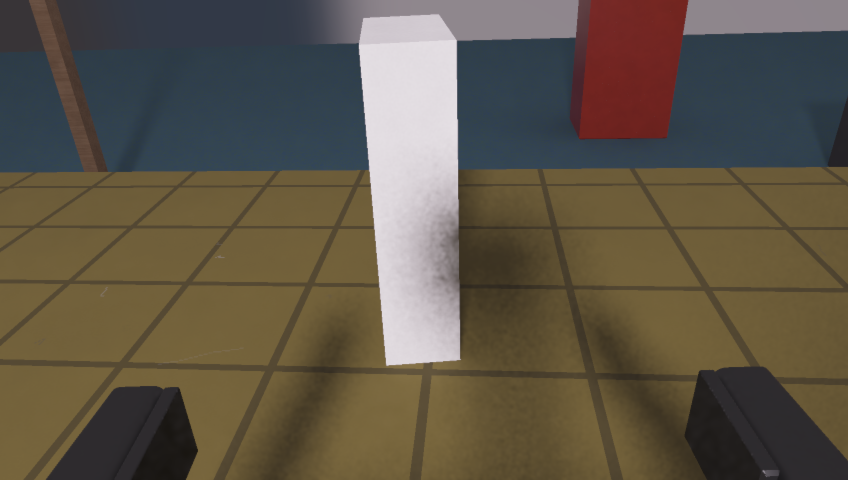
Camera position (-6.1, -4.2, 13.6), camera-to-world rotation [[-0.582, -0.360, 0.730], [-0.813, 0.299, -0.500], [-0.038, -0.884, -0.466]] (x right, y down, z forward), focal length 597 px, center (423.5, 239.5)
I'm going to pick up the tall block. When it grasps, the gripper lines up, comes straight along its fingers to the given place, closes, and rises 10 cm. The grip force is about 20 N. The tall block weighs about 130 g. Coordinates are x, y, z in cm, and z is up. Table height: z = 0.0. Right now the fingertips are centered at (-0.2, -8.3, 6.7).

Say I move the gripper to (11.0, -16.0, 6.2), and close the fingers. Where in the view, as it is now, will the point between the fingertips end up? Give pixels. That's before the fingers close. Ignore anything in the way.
(422, 152)

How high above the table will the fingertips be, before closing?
6.2 cm

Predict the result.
It's held firmly, and lifts cleanly.
